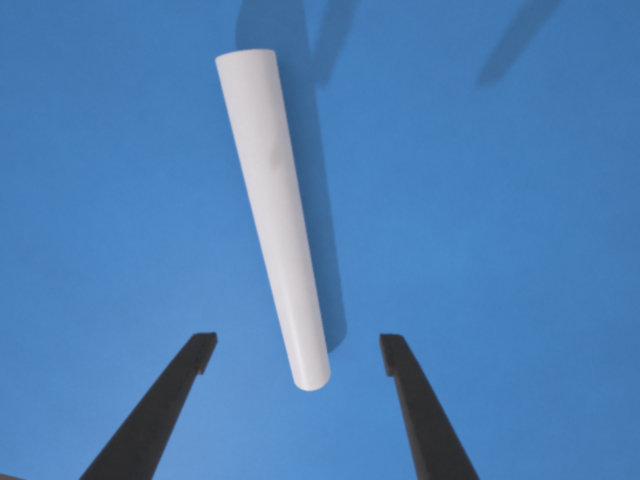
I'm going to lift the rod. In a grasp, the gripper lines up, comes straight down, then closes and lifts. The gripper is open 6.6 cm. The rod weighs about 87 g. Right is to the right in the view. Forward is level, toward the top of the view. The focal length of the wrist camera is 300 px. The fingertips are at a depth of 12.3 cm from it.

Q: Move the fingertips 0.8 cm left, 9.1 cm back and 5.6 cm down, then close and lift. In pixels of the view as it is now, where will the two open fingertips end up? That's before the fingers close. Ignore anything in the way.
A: (249, 381) and (343, 382)

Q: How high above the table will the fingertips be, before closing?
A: 1.1 cm

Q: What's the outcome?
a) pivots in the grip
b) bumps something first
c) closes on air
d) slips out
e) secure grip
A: c
